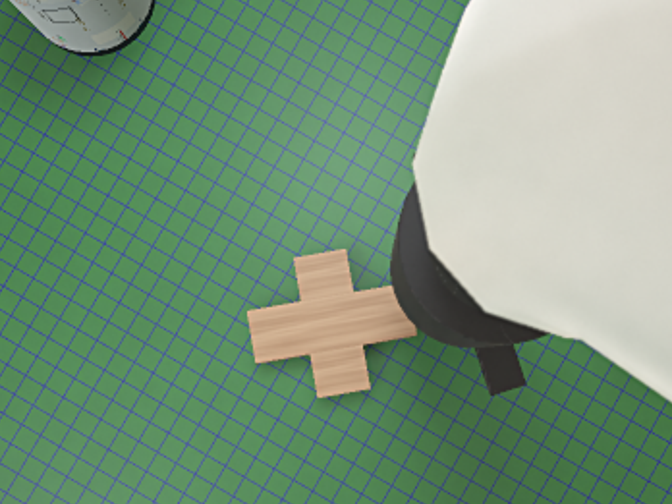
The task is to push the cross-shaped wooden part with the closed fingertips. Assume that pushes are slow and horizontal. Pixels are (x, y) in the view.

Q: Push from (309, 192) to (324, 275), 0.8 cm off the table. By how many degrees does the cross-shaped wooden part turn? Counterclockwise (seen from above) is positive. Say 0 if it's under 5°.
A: 0
